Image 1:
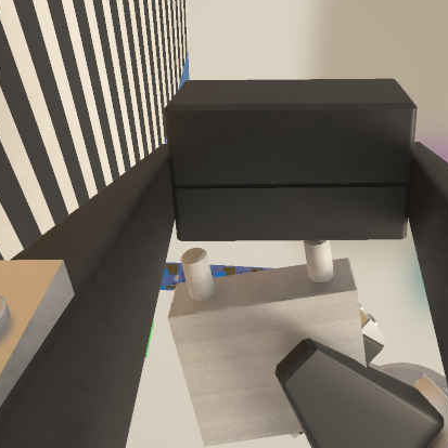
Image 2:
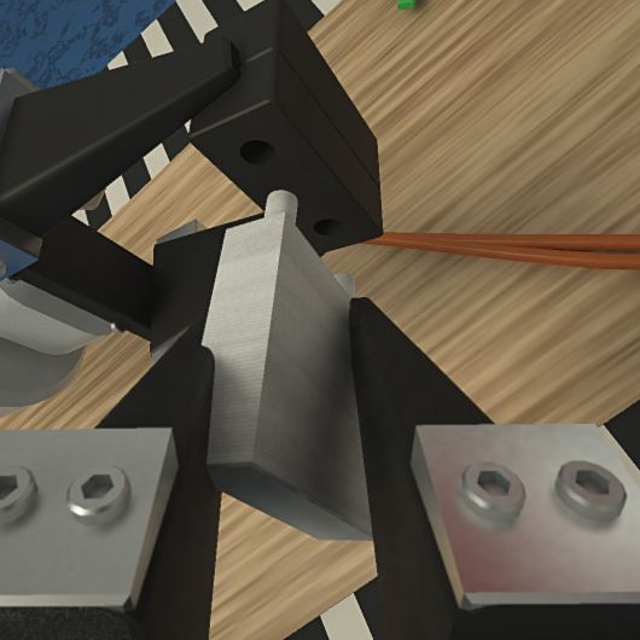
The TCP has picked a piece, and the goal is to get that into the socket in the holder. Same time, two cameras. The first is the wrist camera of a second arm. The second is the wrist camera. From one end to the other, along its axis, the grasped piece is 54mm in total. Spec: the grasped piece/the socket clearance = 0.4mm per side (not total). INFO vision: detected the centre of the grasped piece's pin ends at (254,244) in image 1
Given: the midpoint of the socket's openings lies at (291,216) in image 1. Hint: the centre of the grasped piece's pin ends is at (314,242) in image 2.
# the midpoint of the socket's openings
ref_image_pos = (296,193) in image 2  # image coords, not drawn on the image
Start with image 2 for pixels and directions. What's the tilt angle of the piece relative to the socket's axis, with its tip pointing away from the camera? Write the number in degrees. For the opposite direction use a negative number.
+7

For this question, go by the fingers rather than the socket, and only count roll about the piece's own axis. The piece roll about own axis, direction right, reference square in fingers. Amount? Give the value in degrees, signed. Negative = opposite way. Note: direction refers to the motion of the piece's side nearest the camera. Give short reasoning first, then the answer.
Across its tip, its midline runs from (302,245) to (327,239)
Square in the fingers, that would run from (301,241) to (328,243)
So it's rolled about 28° left
So: -28

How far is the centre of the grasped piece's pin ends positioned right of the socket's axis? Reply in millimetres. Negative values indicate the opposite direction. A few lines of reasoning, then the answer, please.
Tip at (314,242), socket at (296,193)
Gap along the axis ≈ 7.0 mm
Pushed straight in, it lands at (315,215)
Its miss has a component of 19.1 px right
Scale that way ≈ 4.69 px/mm
Offset = 19.1 / 4.69 = 4.1 mm
So: +4.1

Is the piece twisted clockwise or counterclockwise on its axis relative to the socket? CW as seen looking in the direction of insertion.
clockwise

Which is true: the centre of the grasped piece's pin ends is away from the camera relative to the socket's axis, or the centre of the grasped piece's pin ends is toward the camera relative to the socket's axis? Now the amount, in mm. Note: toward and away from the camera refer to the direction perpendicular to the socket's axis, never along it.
7.6 mm away

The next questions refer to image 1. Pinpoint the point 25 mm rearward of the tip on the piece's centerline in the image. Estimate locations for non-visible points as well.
(271,329)

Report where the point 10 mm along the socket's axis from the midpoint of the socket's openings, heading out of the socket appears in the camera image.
(291,254)

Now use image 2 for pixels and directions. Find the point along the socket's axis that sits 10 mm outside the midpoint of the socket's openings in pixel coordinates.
(295,233)

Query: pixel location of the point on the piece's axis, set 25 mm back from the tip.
(305,346)

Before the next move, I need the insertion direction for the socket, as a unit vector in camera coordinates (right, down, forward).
[0.04, -0.87, 0.49]

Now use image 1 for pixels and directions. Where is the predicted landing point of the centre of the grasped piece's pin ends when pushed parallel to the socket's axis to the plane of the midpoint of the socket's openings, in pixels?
(253,218)
